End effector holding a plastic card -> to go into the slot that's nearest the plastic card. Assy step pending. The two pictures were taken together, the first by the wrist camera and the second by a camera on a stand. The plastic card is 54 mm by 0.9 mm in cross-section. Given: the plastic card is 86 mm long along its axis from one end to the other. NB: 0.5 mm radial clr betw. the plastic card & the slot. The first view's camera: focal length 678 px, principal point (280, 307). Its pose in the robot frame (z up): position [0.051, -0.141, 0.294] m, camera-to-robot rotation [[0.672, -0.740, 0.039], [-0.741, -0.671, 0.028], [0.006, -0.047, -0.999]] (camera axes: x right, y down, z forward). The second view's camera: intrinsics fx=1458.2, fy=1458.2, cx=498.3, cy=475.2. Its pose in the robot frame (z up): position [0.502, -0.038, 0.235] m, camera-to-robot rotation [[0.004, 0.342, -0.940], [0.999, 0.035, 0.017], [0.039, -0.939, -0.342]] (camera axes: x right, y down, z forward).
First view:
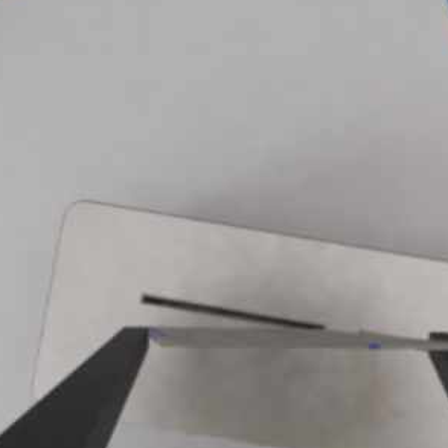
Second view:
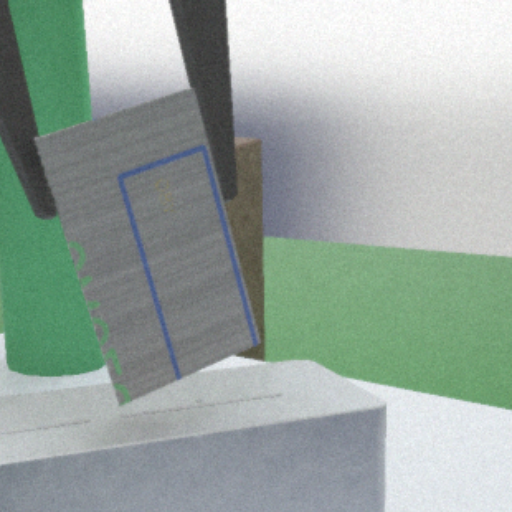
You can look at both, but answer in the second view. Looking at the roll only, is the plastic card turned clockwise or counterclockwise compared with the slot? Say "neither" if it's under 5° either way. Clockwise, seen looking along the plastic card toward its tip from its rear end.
Counterclockwise
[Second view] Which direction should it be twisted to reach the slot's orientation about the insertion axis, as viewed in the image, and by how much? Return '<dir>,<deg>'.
clockwise,8.5
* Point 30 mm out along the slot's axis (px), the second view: (201, 314)
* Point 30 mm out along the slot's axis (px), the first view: (226, 309)
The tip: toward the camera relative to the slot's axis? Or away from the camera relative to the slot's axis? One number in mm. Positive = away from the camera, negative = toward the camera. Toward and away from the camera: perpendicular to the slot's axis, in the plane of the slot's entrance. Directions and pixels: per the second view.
+3.5
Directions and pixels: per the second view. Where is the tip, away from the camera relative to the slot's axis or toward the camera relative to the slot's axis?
Away
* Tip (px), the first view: (235, 329)
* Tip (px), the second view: (192, 373)
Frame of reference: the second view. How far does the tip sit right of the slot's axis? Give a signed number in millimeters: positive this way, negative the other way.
-3.5
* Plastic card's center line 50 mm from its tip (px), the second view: (149, 226)
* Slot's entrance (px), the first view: (233, 313)
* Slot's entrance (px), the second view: (204, 404)
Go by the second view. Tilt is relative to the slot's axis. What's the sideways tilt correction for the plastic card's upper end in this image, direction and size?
Right, 13.1°
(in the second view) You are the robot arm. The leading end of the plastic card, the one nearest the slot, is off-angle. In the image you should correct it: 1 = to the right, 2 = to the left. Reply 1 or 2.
2
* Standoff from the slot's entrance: 9.7 mm
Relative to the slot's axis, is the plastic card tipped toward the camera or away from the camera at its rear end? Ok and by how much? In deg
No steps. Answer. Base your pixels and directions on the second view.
Toward, 4.9°
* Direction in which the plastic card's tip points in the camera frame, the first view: [-0.24, 0.00, 0.97]
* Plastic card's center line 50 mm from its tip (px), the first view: (278, 336)
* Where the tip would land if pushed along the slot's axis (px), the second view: (193, 401)
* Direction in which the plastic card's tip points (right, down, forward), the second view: [0.17, 0.88, 0.45]
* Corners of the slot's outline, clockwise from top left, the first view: (145, 295), (323, 325), (322, 332), (144, 301)
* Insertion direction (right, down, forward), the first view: [-0.01, 0.05, 1.00]
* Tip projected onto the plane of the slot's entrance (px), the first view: (237, 330)
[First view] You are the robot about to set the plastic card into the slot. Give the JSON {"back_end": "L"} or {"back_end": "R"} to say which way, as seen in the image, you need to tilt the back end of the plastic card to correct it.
{"back_end": "L"}
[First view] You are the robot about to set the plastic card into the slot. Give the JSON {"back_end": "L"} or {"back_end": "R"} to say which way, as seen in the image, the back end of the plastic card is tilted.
{"back_end": "R"}
